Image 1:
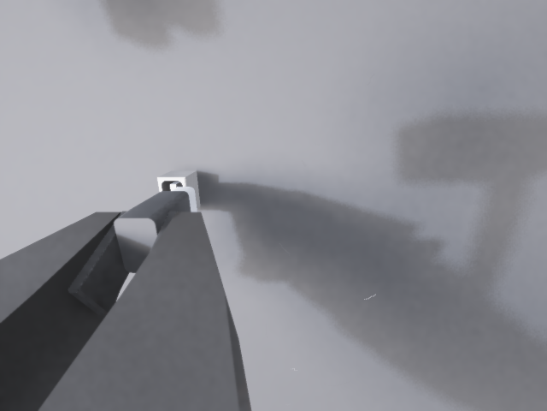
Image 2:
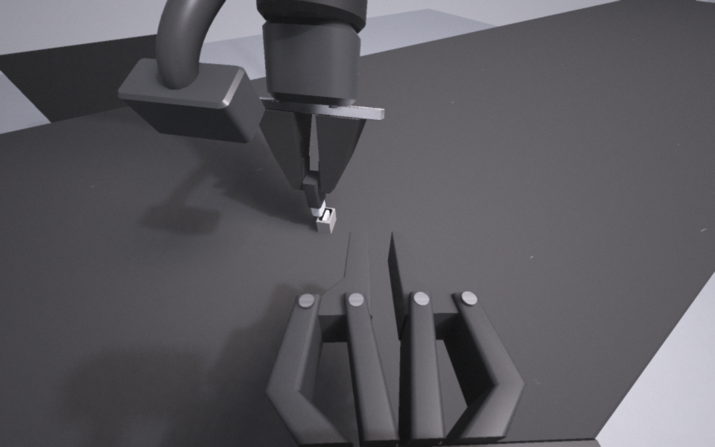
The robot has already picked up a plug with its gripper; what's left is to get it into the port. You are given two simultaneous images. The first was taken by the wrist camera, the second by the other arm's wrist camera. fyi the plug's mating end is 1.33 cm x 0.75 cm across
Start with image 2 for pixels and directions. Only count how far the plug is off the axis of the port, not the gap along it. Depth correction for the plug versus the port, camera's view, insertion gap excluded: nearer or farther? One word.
nearer

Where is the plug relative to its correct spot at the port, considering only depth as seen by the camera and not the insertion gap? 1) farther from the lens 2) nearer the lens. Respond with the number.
1

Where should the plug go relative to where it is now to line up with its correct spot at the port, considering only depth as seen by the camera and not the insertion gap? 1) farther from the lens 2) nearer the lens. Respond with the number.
2

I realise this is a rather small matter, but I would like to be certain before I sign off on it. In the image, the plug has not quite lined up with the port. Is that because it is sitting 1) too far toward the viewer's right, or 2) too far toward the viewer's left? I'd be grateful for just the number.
2
